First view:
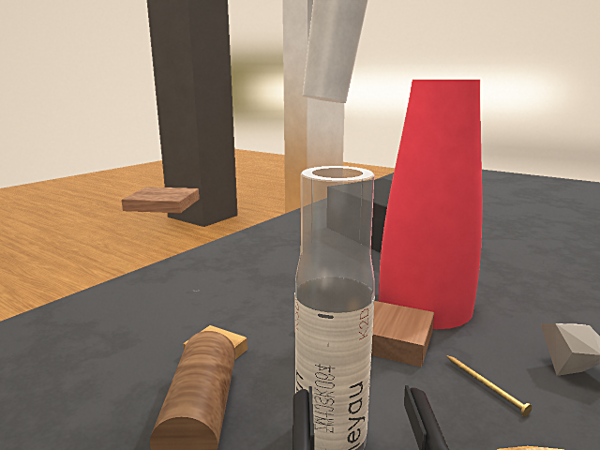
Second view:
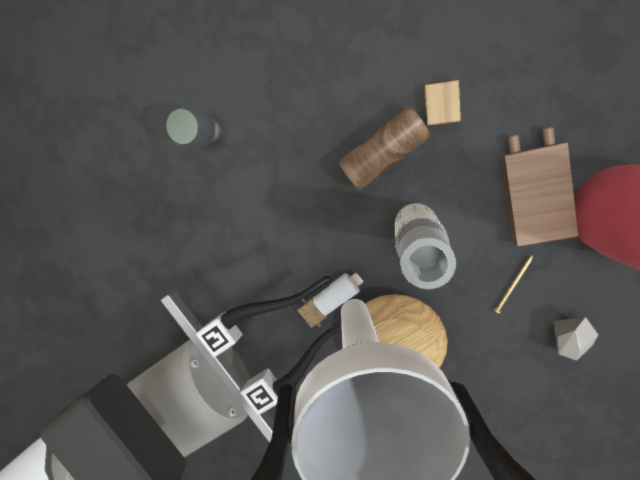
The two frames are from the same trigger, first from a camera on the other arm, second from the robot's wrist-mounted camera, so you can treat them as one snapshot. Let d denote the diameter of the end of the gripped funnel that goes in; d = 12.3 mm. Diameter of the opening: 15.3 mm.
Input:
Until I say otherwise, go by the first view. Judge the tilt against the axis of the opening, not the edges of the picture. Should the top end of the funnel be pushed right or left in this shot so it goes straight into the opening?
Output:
Left.
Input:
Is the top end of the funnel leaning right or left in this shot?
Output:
Right.
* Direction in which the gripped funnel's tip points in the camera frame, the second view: [0.00, -0.28, 0.96]
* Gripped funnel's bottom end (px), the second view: [354, 311]
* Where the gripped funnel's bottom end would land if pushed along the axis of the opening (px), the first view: [322, 198]
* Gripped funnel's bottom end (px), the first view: [324, 99]
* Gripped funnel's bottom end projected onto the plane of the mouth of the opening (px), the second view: [359, 290]
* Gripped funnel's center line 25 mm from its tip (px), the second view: [361, 347]
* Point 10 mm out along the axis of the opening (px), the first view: [338, 139]
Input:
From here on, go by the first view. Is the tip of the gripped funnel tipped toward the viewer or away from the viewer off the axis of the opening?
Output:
Toward
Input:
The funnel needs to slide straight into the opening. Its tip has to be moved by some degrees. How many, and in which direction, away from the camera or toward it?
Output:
7 degrees, away from the camera.
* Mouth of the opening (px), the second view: [428, 263]
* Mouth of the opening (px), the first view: [337, 172]
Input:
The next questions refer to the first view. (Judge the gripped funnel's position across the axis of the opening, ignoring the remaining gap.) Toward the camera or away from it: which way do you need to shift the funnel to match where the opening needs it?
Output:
Away
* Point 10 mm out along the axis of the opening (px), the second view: [430, 271]
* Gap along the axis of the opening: 22.7 mm
